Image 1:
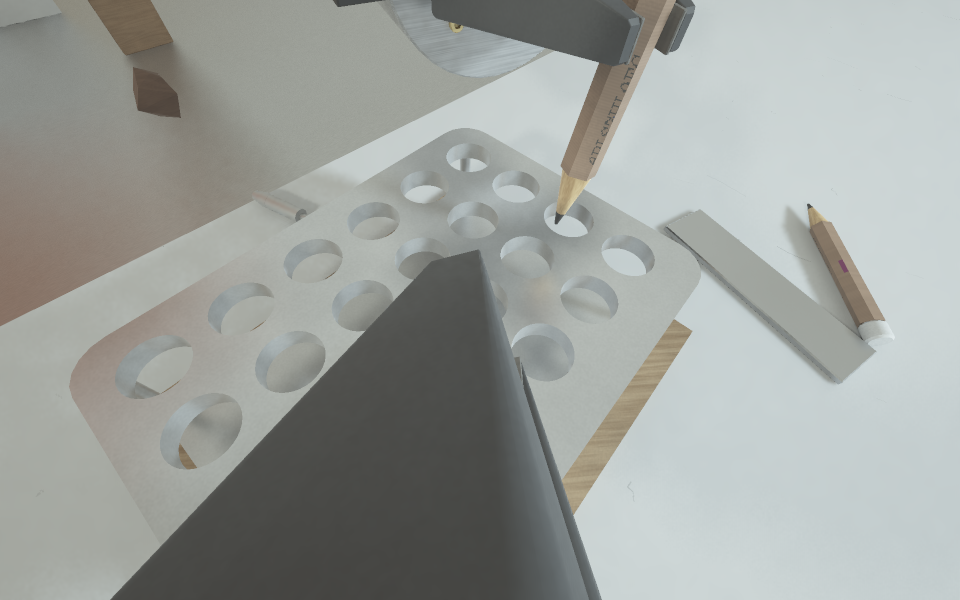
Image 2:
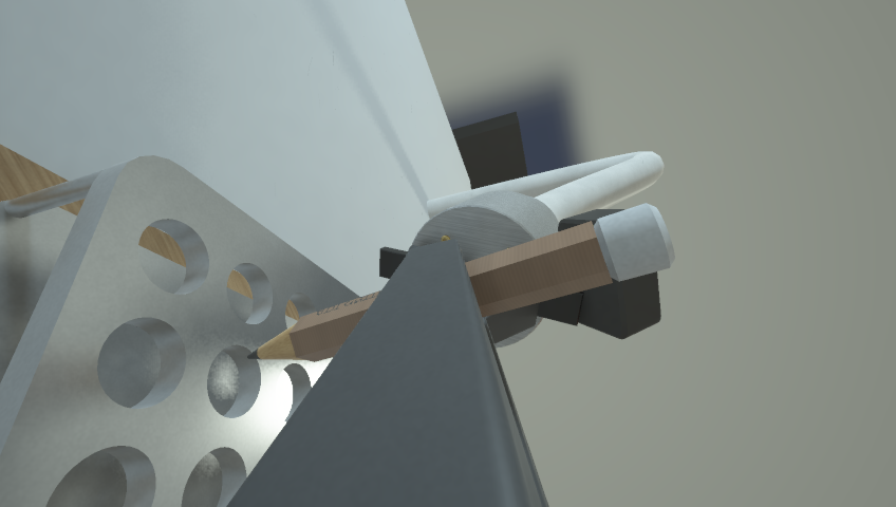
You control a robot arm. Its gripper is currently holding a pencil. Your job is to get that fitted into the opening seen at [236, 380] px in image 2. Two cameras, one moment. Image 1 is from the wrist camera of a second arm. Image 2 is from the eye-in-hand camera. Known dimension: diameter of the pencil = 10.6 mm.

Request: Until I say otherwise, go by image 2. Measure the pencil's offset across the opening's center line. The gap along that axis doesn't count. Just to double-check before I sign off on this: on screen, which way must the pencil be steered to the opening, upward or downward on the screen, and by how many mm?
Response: Downward, 5 mm
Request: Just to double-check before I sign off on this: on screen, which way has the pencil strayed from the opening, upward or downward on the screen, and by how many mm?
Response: Upward, 5 mm
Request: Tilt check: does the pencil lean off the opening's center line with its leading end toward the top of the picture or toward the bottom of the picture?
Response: Down
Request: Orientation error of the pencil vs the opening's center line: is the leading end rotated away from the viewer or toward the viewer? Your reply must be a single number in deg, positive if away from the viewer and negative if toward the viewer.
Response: +11
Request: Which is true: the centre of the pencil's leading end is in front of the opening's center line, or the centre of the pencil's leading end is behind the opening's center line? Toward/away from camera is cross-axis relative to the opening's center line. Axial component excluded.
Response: In front
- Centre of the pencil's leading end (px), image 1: (555, 223)
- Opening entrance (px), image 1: (527, 256)
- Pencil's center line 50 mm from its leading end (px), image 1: (627, 52)
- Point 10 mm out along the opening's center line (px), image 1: (532, 236)
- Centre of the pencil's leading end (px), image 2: (249, 356)
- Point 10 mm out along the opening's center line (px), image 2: (268, 375)
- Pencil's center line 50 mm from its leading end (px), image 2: (424, 304)
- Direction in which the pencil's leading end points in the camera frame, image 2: [-0.88, 0.30, 0.37]
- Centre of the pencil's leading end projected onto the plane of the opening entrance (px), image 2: (211, 363)
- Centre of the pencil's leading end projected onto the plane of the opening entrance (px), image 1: (549, 246)
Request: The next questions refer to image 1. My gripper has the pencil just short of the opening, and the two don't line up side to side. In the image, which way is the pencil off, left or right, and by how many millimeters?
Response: Right, 6 mm
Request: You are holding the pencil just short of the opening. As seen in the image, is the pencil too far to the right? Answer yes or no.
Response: Yes
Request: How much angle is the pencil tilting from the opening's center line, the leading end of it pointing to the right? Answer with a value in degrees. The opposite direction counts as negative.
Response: -6
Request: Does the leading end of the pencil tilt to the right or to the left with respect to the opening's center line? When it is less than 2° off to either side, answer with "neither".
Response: Left
